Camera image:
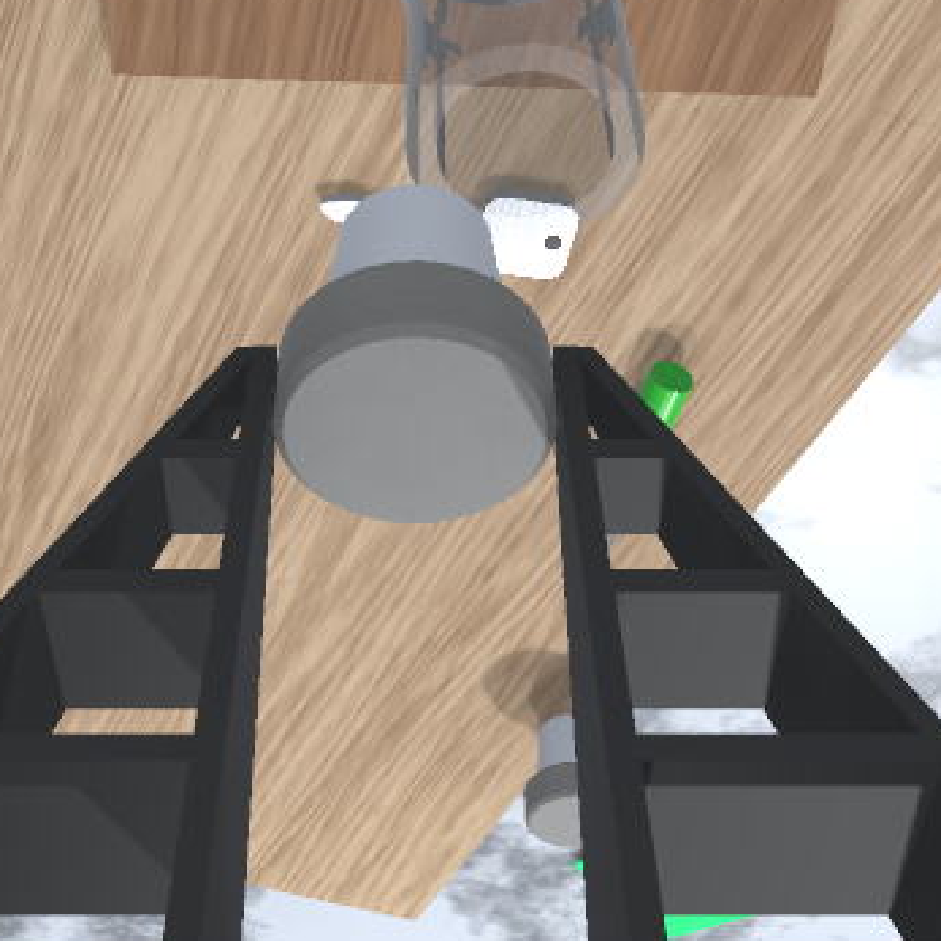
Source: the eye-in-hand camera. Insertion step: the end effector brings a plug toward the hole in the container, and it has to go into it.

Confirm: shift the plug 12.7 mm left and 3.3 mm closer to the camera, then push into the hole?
Not yet. That move goes the wrong way. Shift the plug 12.7 mm right and 3.3 mm closer to the camera. Then slide it straight in.
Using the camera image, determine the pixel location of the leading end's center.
x=414, y=246
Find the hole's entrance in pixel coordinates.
x=525, y=146
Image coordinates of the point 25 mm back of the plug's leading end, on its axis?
x=414, y=408
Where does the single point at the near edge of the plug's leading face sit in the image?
x=410, y=184
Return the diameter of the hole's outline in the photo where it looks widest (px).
179 px
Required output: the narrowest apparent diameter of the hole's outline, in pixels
146 px
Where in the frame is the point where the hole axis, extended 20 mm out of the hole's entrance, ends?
x=534, y=258
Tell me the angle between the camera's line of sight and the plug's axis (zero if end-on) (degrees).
38.9°
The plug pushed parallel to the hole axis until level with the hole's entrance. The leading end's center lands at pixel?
x=414, y=175
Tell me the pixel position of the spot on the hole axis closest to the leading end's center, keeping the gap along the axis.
x=531, y=217
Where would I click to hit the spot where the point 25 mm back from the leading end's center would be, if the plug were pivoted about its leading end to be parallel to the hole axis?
x=414, y=406
